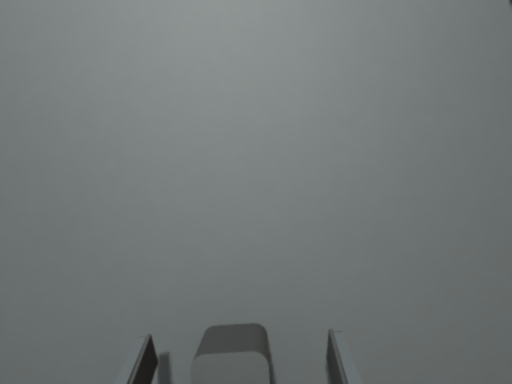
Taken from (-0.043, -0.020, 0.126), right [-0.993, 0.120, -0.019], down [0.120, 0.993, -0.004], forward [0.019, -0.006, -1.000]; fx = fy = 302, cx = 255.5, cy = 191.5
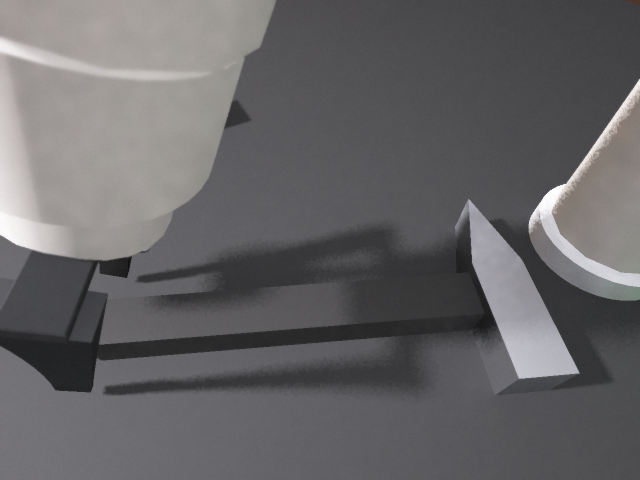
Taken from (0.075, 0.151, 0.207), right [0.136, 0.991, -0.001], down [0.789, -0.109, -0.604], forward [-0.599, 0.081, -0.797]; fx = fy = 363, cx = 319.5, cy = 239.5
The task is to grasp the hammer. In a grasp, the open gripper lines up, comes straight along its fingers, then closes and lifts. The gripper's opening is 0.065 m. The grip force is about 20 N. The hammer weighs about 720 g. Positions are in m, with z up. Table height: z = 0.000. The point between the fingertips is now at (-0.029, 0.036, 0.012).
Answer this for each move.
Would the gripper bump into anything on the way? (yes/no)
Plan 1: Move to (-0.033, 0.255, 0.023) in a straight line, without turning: yes
